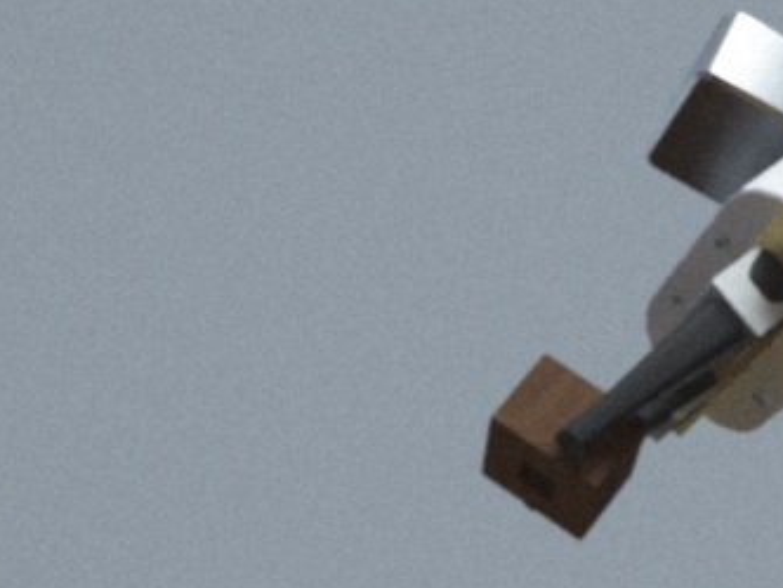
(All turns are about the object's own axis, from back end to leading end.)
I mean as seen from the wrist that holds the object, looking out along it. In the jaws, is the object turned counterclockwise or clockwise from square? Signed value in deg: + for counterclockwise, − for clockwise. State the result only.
-11

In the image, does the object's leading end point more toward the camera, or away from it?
Toward

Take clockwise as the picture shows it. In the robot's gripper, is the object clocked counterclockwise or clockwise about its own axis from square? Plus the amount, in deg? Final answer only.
11° counterclockwise

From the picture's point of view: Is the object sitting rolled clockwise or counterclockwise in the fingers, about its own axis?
Counterclockwise
